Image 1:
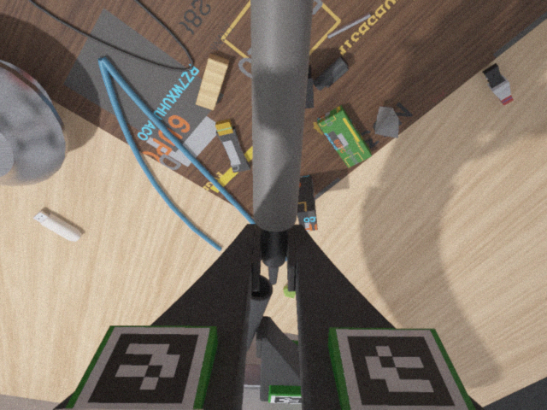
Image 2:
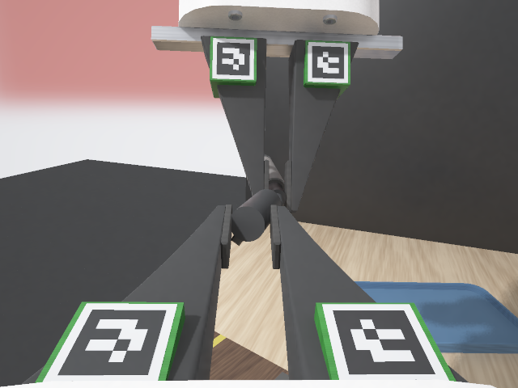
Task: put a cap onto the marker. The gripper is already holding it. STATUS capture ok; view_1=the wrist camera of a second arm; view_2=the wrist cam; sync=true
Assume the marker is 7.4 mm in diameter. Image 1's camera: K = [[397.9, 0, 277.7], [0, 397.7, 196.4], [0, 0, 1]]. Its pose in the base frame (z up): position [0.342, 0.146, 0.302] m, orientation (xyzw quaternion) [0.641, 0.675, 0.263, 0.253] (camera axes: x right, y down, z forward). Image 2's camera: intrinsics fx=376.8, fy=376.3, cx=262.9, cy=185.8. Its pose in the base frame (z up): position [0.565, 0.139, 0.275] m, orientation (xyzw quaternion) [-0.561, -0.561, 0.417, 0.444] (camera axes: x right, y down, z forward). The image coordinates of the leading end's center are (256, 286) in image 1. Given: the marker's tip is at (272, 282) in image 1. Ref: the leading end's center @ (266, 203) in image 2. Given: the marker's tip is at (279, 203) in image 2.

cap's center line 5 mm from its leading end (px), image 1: (252, 296)
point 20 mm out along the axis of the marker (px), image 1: (271, 322)
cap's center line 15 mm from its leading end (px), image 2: (257, 212)
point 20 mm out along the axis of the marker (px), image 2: (285, 219)
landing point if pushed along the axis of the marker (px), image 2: (266, 202)
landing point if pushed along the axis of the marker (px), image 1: (256, 283)

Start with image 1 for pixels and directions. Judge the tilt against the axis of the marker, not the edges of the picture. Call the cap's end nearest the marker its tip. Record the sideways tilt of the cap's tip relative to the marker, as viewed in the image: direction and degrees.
Right, 14°

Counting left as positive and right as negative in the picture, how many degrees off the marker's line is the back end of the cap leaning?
14°

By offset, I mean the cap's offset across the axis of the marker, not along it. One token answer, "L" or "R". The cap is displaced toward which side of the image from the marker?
L

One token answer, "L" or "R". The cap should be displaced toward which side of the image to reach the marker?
R

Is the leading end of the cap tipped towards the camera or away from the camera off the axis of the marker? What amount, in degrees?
1 degree away

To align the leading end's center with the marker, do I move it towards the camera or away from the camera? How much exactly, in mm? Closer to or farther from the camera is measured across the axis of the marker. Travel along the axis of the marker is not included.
0 mm

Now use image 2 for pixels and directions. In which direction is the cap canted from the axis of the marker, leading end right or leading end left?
right

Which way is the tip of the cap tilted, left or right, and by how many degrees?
Right, 14 degrees

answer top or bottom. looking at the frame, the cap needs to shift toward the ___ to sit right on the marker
bottom

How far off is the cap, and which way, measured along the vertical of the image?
1 mm toward the top
